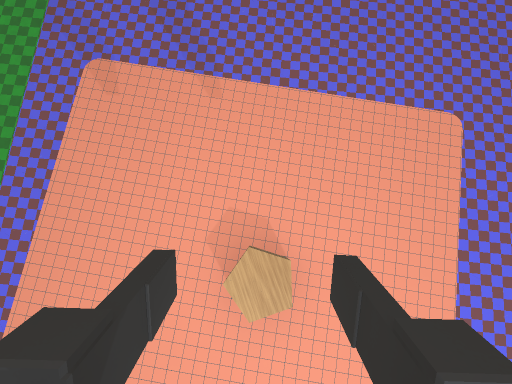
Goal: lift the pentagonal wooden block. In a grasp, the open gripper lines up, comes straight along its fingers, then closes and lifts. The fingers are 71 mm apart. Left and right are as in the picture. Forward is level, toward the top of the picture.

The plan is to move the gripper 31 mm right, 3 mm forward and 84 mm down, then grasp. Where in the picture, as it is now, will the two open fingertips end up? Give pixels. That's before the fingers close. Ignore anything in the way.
[249, 250] and [338, 253]

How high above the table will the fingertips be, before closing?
9 mm

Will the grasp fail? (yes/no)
yes

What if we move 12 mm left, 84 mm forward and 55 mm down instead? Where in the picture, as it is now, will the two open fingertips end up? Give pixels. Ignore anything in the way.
[189, 140] and [286, 143]

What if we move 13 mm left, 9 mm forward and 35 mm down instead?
[174, 246] and [291, 250]

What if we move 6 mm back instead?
[175, 285] and [332, 289]

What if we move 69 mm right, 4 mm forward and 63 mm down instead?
[301, 251] and [400, 254]
